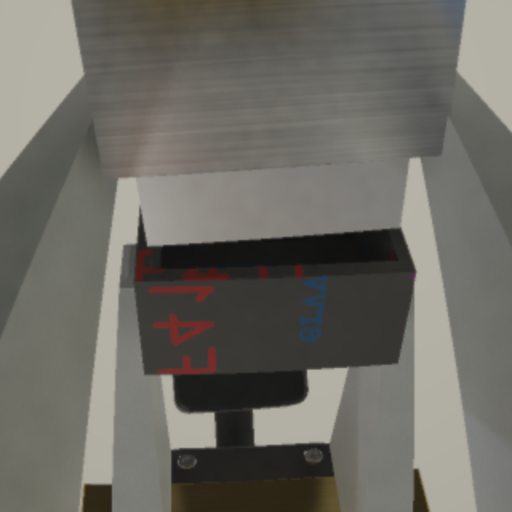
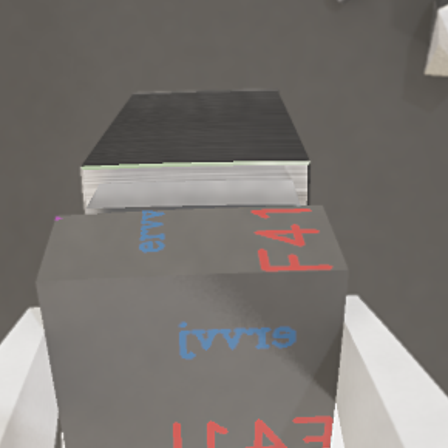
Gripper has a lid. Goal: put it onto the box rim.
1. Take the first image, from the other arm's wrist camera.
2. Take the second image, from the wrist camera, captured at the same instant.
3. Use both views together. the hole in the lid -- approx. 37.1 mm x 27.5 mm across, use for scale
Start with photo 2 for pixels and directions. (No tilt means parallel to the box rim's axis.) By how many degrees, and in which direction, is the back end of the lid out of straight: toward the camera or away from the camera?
7°, away from the camera

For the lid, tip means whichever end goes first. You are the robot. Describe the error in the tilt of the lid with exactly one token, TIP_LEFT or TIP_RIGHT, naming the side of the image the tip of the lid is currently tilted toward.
TIP_LEFT

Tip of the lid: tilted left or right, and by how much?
Left by 4°

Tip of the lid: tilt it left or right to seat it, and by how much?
Right by 4°
